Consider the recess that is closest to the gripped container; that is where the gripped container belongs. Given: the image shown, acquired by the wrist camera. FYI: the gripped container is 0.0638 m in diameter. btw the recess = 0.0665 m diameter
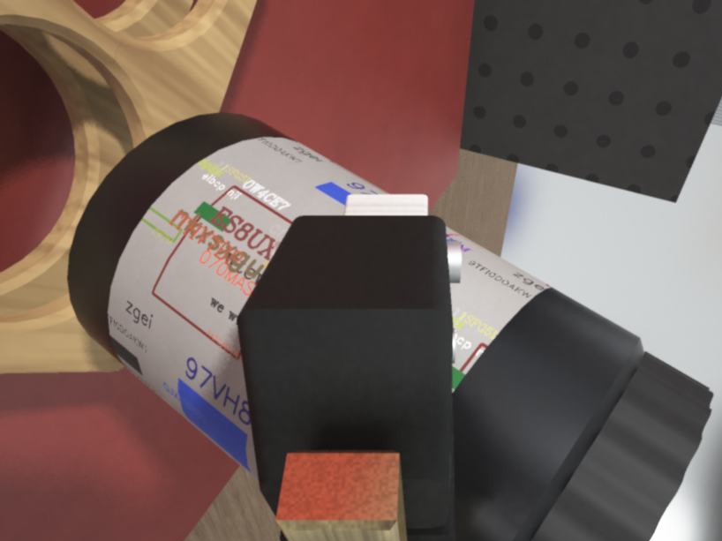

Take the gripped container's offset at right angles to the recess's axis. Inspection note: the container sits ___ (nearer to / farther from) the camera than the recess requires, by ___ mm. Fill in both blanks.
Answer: Farther from, 14.3 mm

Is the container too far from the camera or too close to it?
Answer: Too far from the camera, by 14.3 mm.

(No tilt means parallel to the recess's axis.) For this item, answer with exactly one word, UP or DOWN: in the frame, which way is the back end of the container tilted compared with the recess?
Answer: DOWN

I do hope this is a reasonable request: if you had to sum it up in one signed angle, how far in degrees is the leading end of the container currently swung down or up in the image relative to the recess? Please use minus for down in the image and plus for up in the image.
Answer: +13°

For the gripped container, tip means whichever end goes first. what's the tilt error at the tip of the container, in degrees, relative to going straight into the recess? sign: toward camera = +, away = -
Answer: -5°
